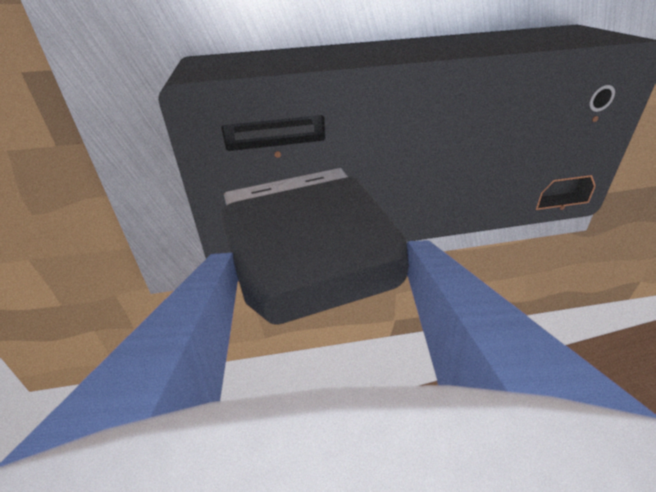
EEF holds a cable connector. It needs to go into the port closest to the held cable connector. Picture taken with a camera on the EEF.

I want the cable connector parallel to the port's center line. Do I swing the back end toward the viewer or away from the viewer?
toward
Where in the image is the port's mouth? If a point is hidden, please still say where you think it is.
(274, 133)
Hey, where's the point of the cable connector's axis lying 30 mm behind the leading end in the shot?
(327, 267)
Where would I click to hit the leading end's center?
(286, 191)
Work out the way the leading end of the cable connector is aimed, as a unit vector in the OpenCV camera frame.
[-0.36, -0.62, 0.70]
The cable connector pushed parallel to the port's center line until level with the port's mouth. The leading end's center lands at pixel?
(278, 147)
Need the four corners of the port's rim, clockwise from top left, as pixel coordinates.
(220, 125), (324, 114), (325, 140), (226, 151)
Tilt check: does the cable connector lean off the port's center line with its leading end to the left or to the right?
left
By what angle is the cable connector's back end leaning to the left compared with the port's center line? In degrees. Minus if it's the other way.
-11
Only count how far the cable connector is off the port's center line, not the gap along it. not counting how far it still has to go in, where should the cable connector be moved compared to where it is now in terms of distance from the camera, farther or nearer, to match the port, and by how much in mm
nearer, 5 mm
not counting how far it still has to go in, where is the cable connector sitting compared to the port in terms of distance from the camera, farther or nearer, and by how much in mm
farther, 5 mm
